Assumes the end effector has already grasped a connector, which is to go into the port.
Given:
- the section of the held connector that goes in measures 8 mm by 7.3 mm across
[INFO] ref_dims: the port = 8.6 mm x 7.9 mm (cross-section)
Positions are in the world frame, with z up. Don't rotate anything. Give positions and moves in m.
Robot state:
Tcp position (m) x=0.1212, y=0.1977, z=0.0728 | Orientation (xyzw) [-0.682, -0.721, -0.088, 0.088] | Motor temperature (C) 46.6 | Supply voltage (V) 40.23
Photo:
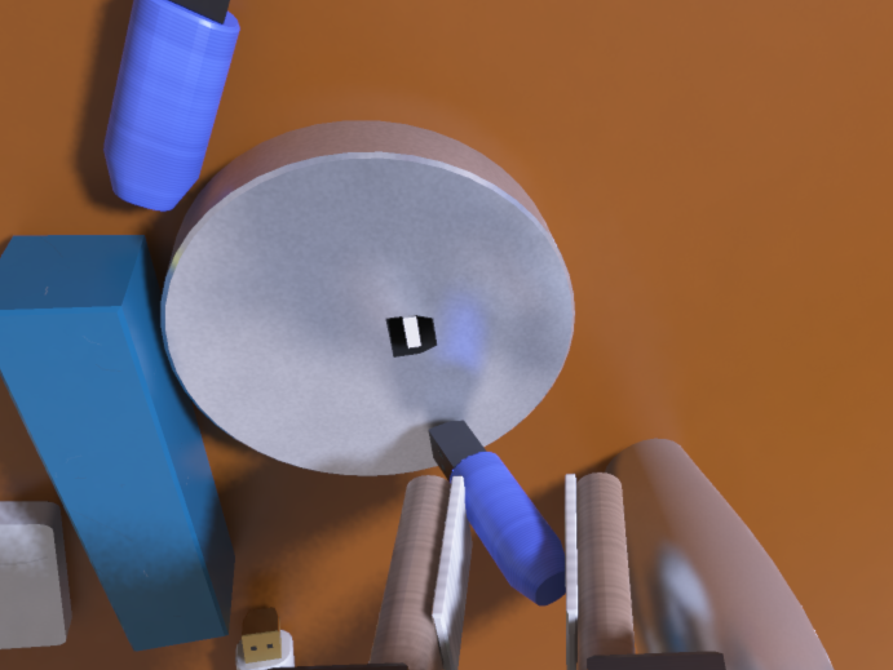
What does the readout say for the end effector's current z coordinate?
0.0728 m

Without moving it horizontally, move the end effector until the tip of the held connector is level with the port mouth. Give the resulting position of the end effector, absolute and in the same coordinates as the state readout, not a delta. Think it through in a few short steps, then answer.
Now at x=0.1212, y=0.1977, z=0.0728
Move by x=0.0000, y=0.0000, z=-0.0025
x: 0.1212 + 0.0000 = 0.1212
y: 0.1977 + 0.0000 = 0.1977
z: 0.0728 - 0.0025 = 0.0703
=> x=0.1212, y=0.1977, z=0.0703
